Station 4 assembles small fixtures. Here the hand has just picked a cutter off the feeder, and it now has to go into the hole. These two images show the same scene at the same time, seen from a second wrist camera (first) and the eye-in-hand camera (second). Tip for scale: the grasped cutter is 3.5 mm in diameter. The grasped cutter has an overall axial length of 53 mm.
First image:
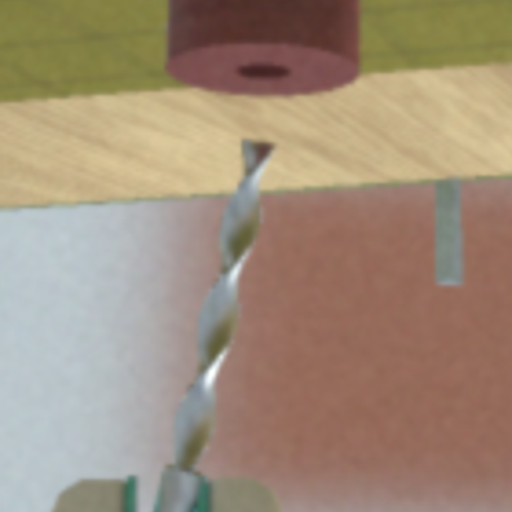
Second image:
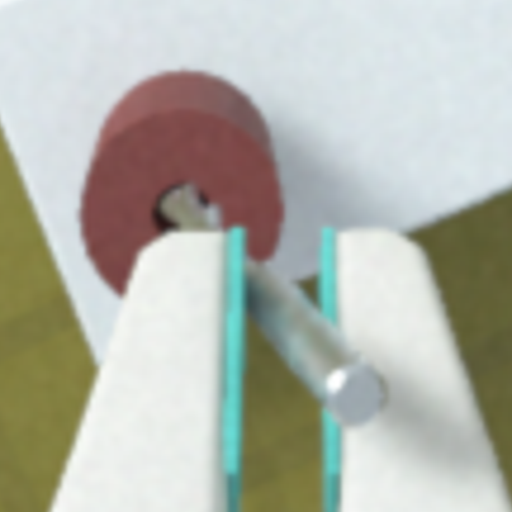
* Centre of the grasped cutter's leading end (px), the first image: [259, 142]
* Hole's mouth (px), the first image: [262, 71]
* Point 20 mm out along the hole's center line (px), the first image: [257, 294]
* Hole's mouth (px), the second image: [181, 213]
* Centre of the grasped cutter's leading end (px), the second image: [181, 198]
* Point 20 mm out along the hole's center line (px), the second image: [178, 274]
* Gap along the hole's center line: 6.0 mm
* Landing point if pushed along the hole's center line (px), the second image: [181, 182]
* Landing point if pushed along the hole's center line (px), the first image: [260, 79]
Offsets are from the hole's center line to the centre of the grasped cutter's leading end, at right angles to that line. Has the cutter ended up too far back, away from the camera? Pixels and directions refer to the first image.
Yes
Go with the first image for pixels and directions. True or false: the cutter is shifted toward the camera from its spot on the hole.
False
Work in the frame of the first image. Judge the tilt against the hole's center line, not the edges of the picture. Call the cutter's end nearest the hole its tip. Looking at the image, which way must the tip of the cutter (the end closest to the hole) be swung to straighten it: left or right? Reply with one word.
left
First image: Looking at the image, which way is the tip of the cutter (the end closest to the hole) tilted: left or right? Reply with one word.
right
